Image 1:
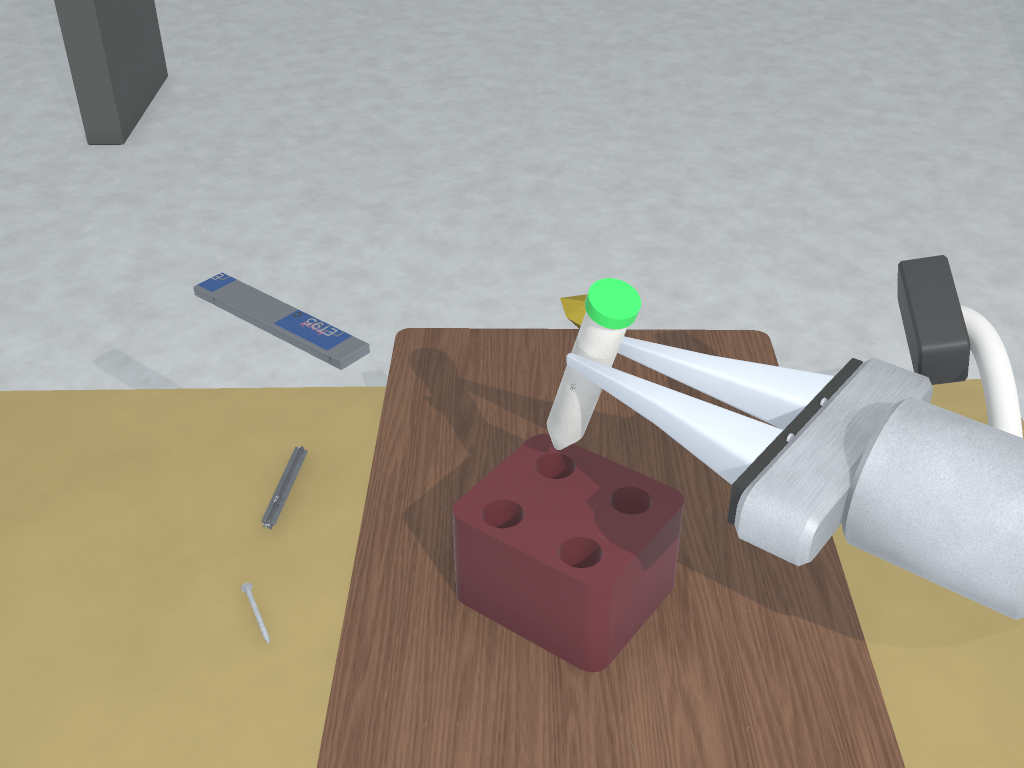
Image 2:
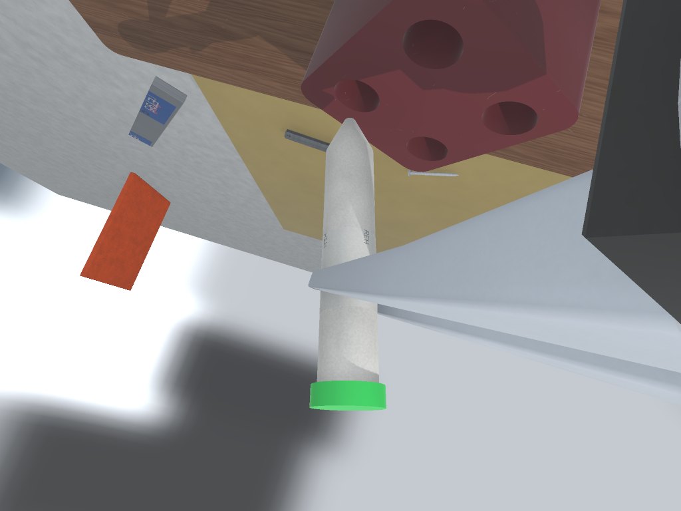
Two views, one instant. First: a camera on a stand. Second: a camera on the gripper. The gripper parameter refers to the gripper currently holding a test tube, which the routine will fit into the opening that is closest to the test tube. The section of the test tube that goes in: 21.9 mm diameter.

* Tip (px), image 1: (558,446)
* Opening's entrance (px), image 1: (555,465)
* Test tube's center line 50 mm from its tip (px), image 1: (578,394)
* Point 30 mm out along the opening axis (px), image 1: (556,424)
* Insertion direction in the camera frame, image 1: [0.01, 0.82, 0.58]
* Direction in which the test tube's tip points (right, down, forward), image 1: [-0.17, 0.60, 0.78]
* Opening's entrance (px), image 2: (356,96)
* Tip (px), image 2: (349,121)
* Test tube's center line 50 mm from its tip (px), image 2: (349,210)
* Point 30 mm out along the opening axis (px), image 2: (338,148)
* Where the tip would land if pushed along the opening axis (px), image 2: (359,95)
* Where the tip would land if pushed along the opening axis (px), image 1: (557,467)
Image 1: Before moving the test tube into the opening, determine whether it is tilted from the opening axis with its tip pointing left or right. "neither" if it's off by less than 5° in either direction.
Left
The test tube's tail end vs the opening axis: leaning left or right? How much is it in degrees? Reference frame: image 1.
Right, 11°
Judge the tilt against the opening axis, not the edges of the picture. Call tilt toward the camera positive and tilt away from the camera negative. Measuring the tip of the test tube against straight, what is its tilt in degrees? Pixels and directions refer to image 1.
-17°
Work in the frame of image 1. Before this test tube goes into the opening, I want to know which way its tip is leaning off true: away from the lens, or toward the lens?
Away from the lens
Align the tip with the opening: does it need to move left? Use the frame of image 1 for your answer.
Yes
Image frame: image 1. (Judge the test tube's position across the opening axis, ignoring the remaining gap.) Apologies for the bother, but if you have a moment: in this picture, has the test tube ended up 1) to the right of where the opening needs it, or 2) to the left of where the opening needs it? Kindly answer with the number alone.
1
